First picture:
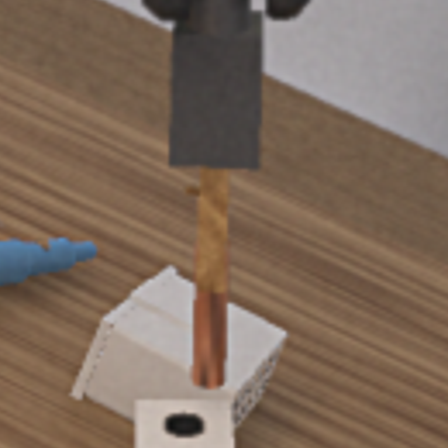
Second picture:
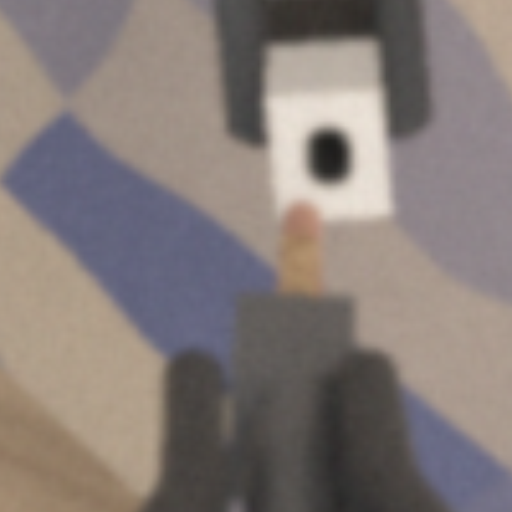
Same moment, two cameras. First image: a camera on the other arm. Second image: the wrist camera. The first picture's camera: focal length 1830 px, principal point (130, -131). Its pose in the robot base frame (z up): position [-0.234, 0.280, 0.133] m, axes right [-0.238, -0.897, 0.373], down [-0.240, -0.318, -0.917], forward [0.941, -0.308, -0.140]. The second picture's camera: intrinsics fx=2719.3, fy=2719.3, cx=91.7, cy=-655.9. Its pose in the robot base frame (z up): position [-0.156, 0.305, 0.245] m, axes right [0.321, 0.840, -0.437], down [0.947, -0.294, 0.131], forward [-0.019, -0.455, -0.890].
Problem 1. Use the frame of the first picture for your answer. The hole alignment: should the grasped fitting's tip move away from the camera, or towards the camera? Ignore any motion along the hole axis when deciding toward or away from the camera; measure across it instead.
Towards
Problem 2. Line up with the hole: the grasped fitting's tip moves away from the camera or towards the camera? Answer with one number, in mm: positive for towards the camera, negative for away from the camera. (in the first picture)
4
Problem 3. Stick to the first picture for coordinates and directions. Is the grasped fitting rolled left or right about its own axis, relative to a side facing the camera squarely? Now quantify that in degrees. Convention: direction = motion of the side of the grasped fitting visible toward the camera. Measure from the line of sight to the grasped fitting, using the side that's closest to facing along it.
Can't tell exactly from this view: probably between 30° left and 5° right. I'd look again from closer, or from another side.
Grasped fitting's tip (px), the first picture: (208, 378)
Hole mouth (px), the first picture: (184, 425)
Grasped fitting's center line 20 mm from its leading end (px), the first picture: (215, 164)
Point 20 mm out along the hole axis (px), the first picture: (185, 204)
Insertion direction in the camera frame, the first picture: [0.00, 0.99, 0.17]
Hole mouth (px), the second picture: (329, 156)
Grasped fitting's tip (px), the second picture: (302, 227)
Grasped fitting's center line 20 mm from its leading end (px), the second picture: (297, 347)
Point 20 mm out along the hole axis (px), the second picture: (333, 274)
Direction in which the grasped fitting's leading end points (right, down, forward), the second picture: [0.09, -0.07, 0.99]
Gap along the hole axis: 2 mm
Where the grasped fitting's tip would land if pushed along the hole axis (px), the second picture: (302, 214)
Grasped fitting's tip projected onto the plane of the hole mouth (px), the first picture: (208, 402)
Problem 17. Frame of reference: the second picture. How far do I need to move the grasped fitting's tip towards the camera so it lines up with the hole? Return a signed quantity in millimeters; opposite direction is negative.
4
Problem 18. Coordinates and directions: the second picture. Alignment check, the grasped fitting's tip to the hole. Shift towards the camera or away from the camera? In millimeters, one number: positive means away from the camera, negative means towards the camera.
-4
